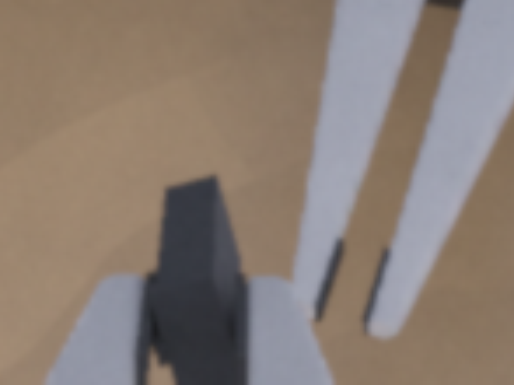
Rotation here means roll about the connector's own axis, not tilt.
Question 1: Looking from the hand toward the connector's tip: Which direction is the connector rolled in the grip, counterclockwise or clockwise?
Counterclockwise
